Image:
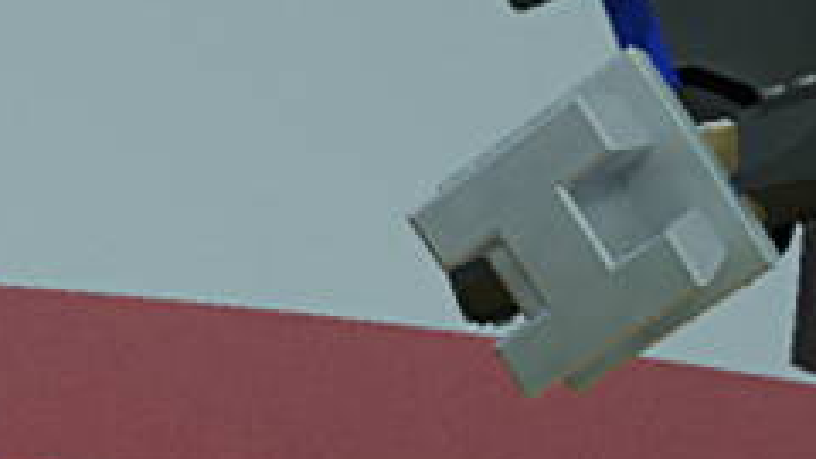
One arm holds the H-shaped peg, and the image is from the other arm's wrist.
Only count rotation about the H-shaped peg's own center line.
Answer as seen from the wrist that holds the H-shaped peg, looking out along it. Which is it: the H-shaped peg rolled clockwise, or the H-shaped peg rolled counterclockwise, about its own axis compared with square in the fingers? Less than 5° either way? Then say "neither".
clockwise
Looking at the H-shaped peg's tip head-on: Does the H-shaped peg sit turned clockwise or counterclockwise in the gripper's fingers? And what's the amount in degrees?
counterclockwise, 15°
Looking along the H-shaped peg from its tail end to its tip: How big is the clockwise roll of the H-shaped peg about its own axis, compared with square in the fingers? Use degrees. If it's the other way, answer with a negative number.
15
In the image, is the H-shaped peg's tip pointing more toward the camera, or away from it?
toward
